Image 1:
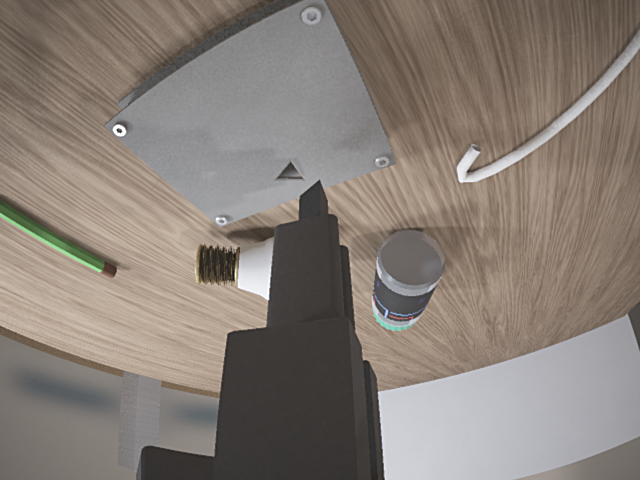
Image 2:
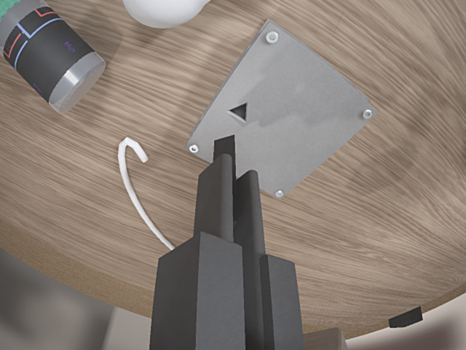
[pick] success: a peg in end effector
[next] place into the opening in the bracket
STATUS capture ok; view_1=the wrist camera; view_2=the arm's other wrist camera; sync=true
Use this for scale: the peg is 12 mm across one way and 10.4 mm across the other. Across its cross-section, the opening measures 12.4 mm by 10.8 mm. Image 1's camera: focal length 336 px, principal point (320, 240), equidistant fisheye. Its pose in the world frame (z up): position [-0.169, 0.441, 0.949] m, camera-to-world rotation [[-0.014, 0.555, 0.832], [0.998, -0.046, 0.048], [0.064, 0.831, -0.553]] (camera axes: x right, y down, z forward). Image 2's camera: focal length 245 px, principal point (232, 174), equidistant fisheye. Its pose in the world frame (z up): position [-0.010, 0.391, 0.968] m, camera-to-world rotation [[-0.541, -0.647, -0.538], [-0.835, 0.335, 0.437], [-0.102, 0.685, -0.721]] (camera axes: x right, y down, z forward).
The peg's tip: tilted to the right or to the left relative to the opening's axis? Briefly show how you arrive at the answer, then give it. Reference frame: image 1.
Tip at (315, 191)
10 mm back along its center line: (315, 208)
If it were straight, that would be at (317, 211)
The difference has a component of 1.3 px to the left
At about 2.62 px/mm, that's 1.3 / 2.62 = 0.5 mm
Its tail end leans asin(0.5 / 10) = 3° that way, so its tip points to the right
=> right
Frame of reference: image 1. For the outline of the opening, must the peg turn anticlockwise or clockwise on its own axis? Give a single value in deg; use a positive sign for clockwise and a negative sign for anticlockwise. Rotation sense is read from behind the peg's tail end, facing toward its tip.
-9
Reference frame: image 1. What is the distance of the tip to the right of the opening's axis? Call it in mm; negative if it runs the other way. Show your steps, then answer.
Tip at (315, 191), opening at (290, 174)
Gap along the axis ≈ 15.9 mm
Pushed straight in, it lands at (313, 164)
Its miss has a component of 23.6 px to the right
Scale that way ≈ 2.29 px/mm
Offset = 23.6 / 2.29 = 10.3 mm
=> 10.3
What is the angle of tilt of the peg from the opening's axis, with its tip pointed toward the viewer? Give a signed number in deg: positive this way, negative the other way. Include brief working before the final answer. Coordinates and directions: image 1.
If it were straight, the peg would be seen about 48° from end-on
It's seen about 40° from end-on
Its tail end leans 48 - 40 = 8° toward the viewer, so its tip points away from the viewer
=> -8
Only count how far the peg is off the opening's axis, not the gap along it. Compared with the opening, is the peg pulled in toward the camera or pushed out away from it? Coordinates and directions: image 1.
Pulled in
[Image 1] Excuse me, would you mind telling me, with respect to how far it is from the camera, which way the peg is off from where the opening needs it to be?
Too near the camera
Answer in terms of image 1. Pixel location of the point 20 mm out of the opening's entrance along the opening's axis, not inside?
(290, 209)
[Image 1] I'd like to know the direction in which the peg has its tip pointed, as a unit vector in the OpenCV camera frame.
[-0.01, -0.75, 0.66]
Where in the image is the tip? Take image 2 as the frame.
(226, 141)
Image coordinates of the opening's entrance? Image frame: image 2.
(239, 112)
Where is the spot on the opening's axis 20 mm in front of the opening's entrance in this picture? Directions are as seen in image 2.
(236, 131)
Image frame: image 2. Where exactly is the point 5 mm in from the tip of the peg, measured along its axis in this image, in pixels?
(226, 147)
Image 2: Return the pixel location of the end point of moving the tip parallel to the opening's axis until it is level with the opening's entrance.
(229, 126)
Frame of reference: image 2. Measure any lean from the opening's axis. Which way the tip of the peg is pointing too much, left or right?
It points too much to the left.
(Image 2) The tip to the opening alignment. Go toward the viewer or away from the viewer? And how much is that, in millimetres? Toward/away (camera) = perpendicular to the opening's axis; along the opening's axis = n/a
toward, 10.8 mm
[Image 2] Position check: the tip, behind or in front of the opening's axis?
behind
